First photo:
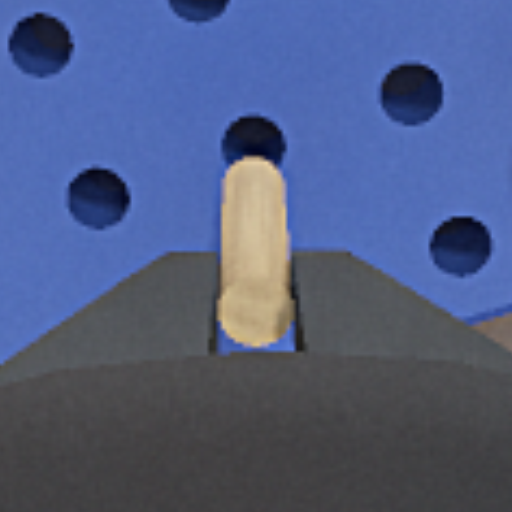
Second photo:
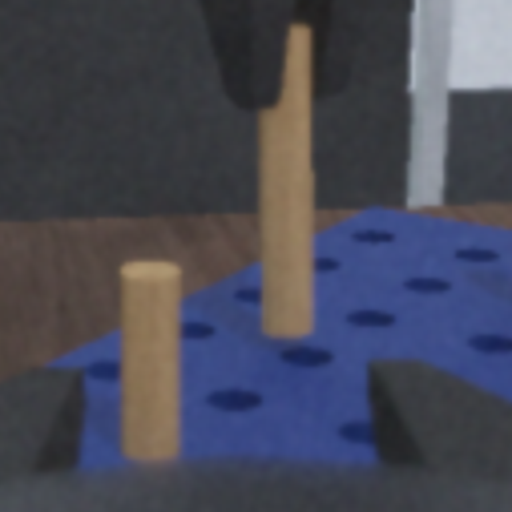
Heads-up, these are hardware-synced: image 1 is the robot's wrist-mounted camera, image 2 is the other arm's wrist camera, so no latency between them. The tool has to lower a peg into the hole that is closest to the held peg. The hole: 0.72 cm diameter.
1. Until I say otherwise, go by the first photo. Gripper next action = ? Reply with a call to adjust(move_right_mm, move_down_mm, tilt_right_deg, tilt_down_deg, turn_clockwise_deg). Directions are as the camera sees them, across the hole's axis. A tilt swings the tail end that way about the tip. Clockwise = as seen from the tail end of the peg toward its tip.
adjust(0.0, -4.0, -1, -2, 0)

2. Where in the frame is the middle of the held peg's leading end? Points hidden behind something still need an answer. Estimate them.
(253, 187)

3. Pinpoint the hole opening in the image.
(253, 146)

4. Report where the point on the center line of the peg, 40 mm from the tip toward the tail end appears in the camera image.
(256, 310)

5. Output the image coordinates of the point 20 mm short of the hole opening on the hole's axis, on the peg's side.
(251, 189)

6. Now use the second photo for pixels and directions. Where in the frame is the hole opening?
(306, 356)

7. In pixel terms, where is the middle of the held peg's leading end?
(287, 329)

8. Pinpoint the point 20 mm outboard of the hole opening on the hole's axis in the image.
(311, 212)

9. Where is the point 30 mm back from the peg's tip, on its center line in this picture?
(284, 109)

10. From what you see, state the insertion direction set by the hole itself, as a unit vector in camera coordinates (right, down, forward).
[-0.01, 0.94, 0.35]

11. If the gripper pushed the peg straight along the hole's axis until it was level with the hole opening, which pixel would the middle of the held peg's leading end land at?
(286, 348)

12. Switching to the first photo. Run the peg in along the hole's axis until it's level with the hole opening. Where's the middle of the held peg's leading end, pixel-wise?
(253, 181)
